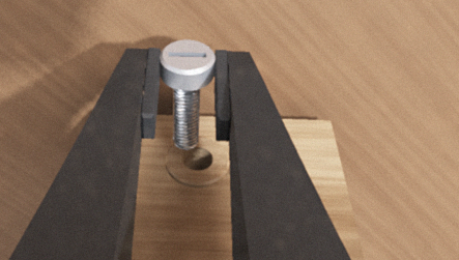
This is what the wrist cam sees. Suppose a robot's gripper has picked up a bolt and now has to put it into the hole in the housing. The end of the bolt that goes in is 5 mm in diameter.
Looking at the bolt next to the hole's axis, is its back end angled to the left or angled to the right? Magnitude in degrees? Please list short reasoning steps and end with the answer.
Tip at [185, 141]
20 mm back along its center line: [187, 58]
If it were straight, that would be at [188, 59]
The difference has a component of 0.8 px to the left
At about 5.83 px/mm, that's 0.8 / 5.83 = 0.1 mm
Its back end leans asin(0.1 / 20) = 0° that way
=> 0°
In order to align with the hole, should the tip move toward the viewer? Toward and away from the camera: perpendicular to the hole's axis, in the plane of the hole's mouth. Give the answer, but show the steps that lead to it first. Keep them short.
Tip at [185, 141], hole at [197, 158]
Gap along the axis ≈ 2.4 mm
Pushed straight in, it lands at [185, 149]
Its miss has a component of 8.4 px away from the viewer
Scale that way ≈ 3.87 px/mm
Offset = 8.4 / 3.87 = 2.2 mm
=> Yes
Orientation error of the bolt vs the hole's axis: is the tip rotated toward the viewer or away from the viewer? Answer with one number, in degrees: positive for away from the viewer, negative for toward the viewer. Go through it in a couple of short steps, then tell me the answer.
Tip at [185, 141]
20 mm back along its center line: [187, 58]
If it were straight, that would be at [188, 59]
The difference has a component of 0.3 px away from the viewer
At about 3.61 px/mm, that's 0.3 / 3.61 = 0.1 mm
Its back end leans asin(0.1 / 20) = 0° that way
=> 0
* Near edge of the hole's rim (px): [197, 170]
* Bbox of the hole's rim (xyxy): [182, 147, 213, 170]
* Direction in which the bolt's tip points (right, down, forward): [0.01, 0.80, 0.60]
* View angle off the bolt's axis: 44°
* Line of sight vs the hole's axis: 42°
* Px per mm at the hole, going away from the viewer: 3.9
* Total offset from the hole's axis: 3.2 mm
